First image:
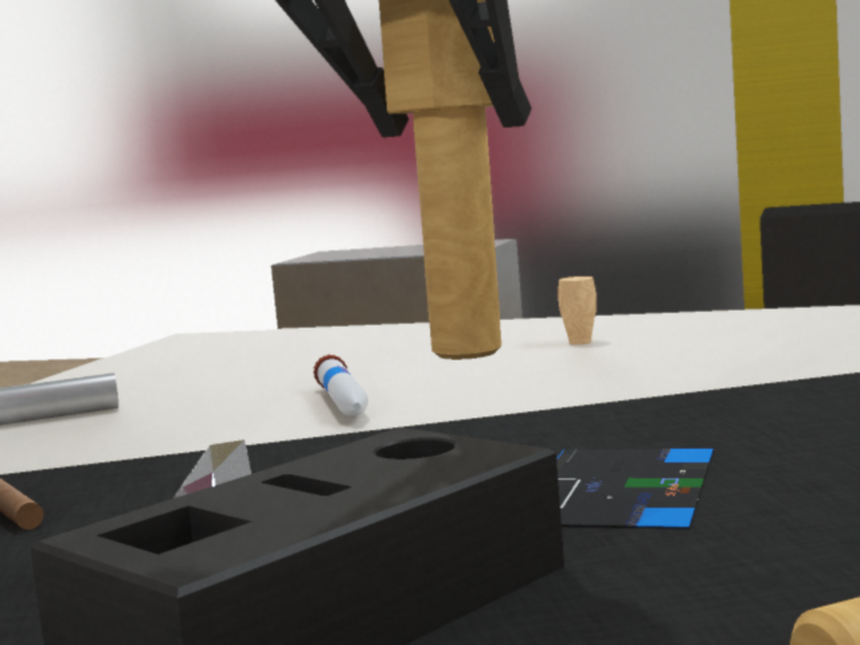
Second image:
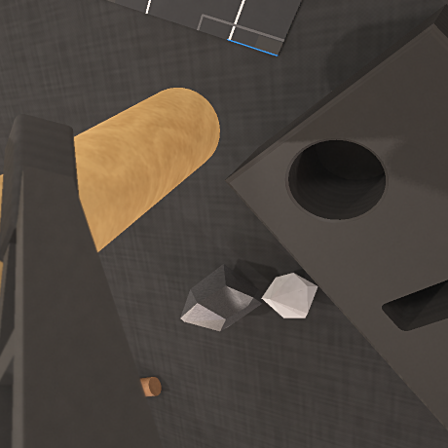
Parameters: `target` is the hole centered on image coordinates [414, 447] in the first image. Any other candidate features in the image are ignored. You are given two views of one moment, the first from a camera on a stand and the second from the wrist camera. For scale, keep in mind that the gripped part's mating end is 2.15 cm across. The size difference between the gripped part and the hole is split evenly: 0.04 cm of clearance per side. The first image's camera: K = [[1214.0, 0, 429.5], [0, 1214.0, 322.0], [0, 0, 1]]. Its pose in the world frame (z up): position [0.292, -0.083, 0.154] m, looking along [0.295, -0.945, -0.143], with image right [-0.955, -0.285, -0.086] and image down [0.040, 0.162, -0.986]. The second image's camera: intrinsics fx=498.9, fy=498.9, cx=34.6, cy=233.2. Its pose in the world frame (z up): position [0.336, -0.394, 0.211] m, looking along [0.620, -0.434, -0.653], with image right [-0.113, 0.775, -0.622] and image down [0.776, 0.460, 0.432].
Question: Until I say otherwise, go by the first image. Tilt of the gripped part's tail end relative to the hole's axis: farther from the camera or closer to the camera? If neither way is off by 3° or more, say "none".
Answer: none

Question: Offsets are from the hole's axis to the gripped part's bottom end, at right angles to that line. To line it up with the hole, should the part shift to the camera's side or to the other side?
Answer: the camera's side

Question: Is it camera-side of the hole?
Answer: No.

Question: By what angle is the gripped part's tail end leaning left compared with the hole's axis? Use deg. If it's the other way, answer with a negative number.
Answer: -1

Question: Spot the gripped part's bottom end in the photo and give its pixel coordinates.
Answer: x=467, y=354

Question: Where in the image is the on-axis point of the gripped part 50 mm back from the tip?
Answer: x=454, y=189

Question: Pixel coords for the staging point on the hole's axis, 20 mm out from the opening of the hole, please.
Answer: x=408, y=377

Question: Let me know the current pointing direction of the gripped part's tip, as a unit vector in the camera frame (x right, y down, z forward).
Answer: [0.08, 0.99, 0.15]

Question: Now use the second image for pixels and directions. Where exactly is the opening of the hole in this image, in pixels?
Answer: x=333, y=182

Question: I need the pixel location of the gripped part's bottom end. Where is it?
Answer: x=181, y=127

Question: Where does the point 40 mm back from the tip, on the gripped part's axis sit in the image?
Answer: x=99, y=182

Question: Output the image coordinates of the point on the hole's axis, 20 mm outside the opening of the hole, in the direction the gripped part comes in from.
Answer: x=314, y=213

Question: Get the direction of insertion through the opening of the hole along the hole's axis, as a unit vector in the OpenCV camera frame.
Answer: [0.62, -0.43, 0.65]

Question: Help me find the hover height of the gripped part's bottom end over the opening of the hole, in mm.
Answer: 19 mm

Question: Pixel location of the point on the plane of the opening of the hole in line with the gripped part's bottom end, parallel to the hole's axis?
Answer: x=210, y=107

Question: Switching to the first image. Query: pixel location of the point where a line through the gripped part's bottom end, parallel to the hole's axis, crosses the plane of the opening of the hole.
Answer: x=472, y=416
